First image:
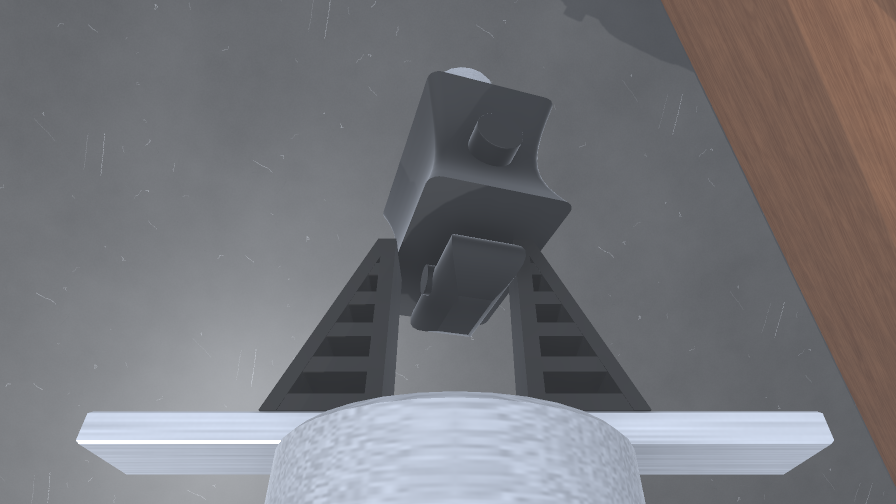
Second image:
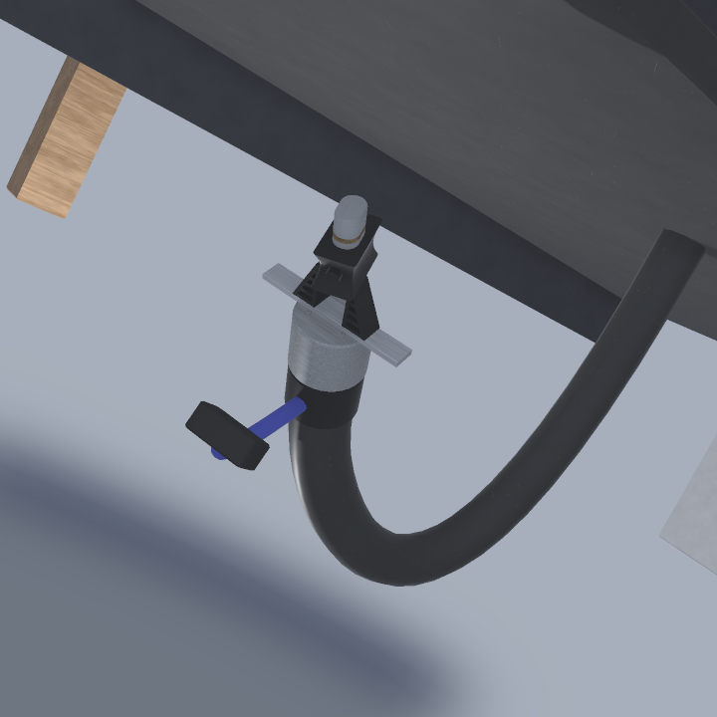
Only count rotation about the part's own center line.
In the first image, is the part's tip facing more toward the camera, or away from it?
away

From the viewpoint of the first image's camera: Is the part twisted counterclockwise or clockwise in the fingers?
clockwise

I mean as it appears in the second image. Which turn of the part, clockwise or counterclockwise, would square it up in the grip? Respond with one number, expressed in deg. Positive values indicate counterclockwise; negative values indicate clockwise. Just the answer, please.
-18

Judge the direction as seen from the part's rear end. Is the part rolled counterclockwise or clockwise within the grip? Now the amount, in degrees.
18° clockwise
